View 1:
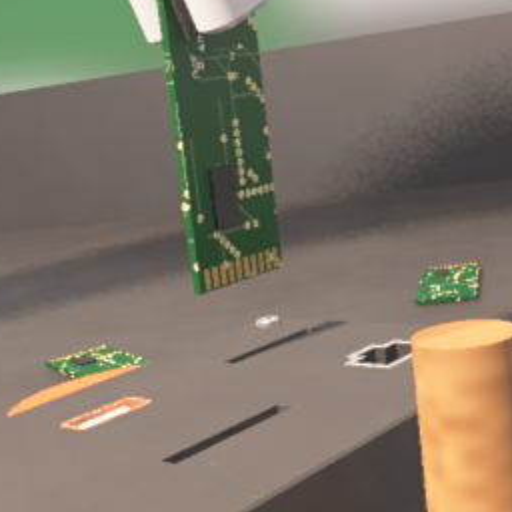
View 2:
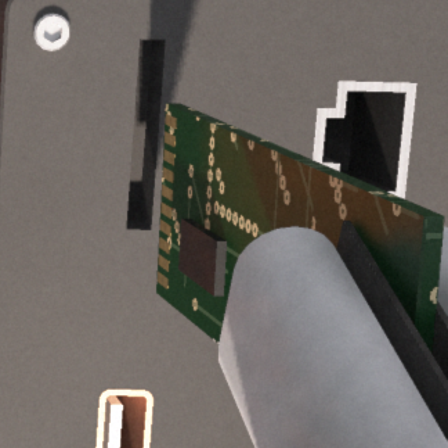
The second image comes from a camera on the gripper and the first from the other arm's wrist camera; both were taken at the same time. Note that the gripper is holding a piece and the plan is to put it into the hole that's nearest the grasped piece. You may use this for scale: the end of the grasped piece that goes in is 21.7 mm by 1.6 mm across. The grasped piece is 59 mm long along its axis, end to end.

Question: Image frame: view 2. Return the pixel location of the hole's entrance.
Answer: (145,135)

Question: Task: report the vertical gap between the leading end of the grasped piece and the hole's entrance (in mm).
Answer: 13 mm

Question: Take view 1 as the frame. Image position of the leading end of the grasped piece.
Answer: (240,280)

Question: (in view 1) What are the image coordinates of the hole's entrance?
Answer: (272,344)

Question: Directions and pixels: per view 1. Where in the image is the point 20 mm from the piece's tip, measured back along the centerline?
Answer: (227,168)

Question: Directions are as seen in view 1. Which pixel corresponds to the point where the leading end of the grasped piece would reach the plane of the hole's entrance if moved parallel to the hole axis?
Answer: (251,352)

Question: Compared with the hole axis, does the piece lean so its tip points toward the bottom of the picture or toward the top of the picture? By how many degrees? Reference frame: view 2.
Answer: 0°

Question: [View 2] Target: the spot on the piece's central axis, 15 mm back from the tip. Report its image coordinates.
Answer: (214,228)

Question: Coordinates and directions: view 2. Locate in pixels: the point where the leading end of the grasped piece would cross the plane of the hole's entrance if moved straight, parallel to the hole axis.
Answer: (137,176)

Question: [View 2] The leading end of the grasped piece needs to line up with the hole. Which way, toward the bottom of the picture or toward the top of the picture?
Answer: up

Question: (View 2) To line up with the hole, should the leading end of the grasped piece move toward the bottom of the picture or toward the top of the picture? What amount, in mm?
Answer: up, 5 mm

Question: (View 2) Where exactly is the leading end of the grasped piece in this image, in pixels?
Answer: (167,198)

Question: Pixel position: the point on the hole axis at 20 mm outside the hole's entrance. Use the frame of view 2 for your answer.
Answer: (193,164)

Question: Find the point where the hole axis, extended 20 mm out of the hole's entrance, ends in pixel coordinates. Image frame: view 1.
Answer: (256,238)

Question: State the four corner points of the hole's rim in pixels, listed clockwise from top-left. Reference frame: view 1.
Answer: (222,362), (306,328), (318,328), (235,363)

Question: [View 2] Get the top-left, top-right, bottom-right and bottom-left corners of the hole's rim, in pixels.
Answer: (139,39), (165,39), (151,230), (126,229)

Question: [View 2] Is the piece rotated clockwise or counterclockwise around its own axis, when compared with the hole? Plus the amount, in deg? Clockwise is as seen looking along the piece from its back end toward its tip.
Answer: counterclockwise, 1°

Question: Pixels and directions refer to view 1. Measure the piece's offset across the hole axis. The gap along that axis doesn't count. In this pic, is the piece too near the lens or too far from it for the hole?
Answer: Too near

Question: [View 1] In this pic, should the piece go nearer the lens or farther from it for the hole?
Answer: Farther
